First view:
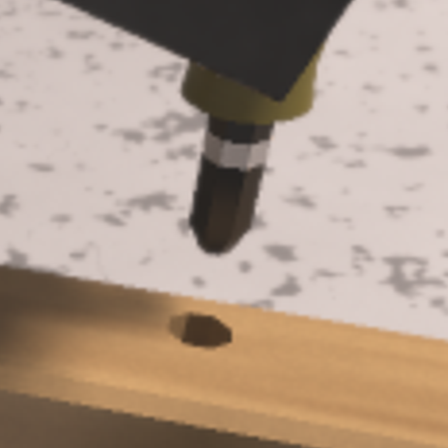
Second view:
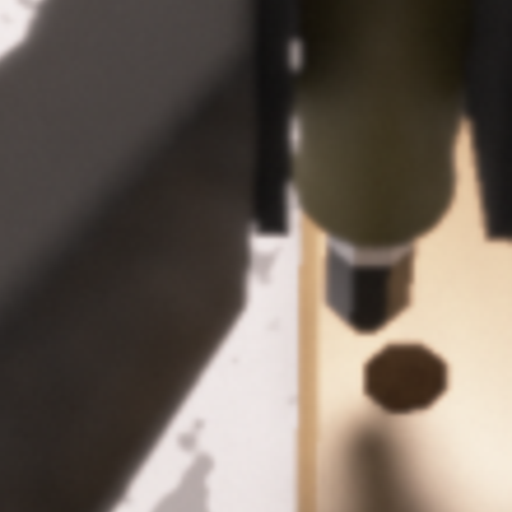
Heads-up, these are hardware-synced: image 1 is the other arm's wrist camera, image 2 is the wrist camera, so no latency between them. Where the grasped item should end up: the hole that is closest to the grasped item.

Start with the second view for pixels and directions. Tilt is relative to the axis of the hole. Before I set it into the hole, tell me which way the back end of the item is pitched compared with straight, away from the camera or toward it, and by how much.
Toward the camera by 2.1°
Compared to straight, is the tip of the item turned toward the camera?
No
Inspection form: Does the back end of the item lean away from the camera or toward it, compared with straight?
The back end leans 2.1° toward the camera.
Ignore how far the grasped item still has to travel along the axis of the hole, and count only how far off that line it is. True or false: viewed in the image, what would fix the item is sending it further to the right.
True
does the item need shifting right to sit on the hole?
yes
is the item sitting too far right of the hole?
no
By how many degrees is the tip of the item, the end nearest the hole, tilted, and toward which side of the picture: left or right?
3.8° to the left
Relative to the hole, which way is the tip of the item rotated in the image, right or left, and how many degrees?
Left, 3.8 degrees
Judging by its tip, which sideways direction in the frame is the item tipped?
Left
